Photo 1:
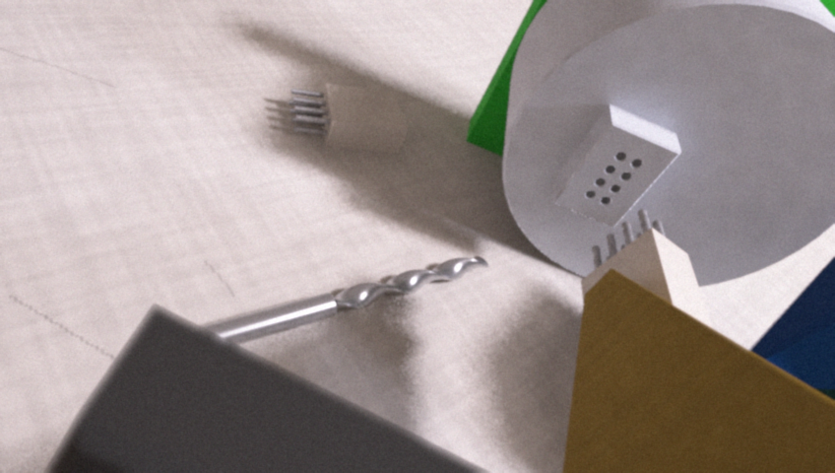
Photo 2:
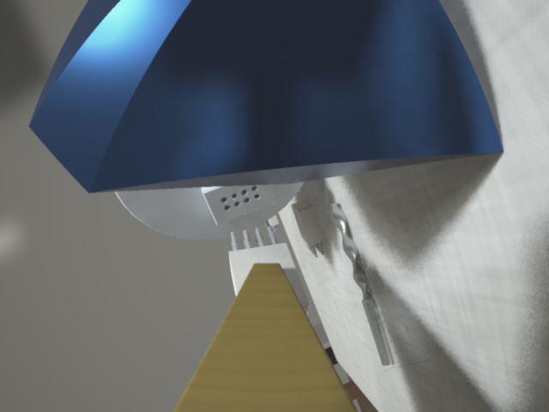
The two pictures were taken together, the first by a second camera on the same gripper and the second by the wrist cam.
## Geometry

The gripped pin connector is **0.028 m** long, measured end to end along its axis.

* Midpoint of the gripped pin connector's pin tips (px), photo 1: (625, 236)

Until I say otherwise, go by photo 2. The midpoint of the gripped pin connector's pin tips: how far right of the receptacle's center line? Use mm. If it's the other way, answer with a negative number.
-1.2
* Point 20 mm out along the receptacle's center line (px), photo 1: (622, 248)

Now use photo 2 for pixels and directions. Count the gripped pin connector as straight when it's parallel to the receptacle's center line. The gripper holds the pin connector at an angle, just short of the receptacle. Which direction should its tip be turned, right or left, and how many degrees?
Left, 4.8 degrees

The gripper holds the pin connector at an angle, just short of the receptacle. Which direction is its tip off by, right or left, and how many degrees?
Right, 4.8 degrees
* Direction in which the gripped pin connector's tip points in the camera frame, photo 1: [0.16, -0.61, 0.77]

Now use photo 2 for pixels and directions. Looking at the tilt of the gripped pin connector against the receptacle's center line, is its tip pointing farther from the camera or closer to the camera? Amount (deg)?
Closer, 0.8°
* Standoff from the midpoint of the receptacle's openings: 17.8 mm
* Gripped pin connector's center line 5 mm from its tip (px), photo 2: (255, 247)
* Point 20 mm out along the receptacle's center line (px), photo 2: (257, 238)

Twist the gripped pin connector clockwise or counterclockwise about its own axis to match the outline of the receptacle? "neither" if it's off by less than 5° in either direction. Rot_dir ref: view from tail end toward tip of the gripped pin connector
Counterclockwise

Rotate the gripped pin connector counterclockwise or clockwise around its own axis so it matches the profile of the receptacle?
Counterclockwise
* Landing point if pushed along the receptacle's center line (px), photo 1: (616, 175)
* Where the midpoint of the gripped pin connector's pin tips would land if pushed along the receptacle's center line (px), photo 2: (237, 199)
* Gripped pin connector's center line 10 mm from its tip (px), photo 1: (633, 273)
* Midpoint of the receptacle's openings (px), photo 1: (613, 179)
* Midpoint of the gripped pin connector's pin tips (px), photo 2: (251, 235)
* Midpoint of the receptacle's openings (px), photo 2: (240, 198)
